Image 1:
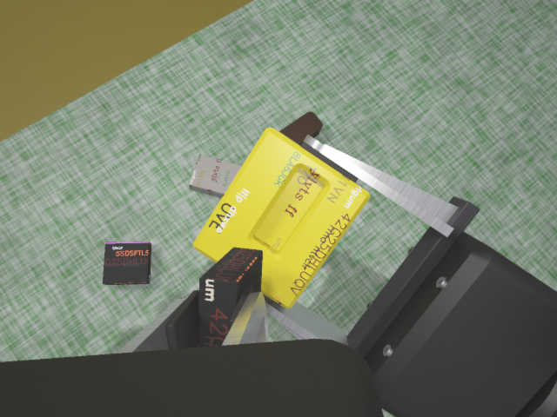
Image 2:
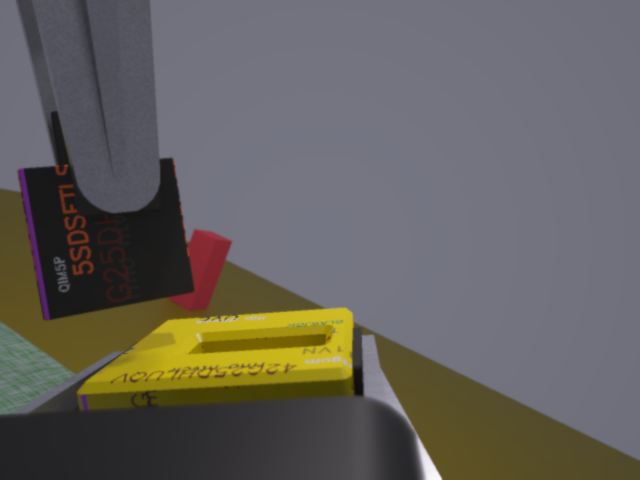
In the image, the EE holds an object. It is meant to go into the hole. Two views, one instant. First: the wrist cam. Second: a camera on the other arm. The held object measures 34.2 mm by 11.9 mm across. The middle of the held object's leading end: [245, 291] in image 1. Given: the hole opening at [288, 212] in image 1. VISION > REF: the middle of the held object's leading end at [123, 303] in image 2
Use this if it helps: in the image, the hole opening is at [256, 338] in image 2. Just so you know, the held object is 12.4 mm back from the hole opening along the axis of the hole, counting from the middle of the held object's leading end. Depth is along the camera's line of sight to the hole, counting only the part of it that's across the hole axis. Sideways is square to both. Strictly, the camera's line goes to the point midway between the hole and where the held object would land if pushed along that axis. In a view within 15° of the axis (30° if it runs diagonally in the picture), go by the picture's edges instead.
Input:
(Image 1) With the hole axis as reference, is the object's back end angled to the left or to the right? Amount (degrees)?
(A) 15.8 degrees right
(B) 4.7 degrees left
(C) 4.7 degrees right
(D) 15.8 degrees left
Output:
B

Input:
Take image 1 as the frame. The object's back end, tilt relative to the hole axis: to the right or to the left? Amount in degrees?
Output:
4.7 degrees left

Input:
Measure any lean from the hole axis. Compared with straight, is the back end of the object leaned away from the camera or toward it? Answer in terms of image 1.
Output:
Away from the camera

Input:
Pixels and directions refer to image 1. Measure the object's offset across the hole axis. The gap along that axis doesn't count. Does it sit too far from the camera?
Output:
Yes.

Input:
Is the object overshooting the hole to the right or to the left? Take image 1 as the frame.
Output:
left

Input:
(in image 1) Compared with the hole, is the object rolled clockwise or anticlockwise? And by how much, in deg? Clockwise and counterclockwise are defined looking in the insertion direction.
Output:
29.7 degrees anticlockwise

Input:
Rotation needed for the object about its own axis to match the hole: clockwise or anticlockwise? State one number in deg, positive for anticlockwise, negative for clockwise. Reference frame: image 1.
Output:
-29.7

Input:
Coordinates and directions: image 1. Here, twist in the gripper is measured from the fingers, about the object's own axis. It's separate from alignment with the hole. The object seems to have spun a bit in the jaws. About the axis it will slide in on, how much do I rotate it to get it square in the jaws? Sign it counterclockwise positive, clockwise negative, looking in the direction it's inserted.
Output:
10.5°

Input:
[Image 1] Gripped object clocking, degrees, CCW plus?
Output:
-10.5°
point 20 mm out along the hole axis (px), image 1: [284, 222]
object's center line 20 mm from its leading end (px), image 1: [230, 312]
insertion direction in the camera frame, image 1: [0.08, -0.16, 0.98]
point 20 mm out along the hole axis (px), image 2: [248, 262]
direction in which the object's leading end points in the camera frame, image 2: [0.14, 0.99, 0.05]
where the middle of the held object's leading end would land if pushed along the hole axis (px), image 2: [130, 350]
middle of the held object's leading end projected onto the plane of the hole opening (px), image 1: [250, 280]
